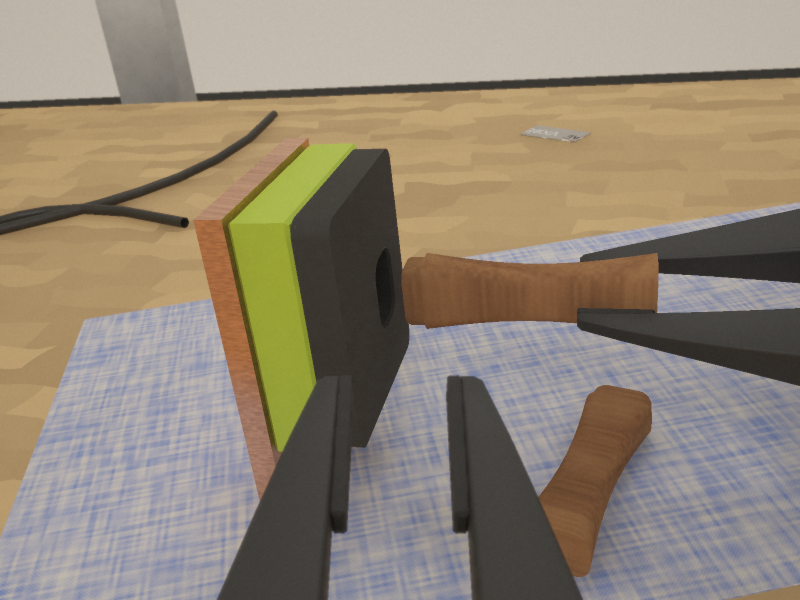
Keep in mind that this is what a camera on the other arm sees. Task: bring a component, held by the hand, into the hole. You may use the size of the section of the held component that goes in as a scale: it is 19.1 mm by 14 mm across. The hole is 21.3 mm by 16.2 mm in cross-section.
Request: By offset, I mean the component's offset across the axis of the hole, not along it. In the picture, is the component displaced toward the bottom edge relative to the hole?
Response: Yes
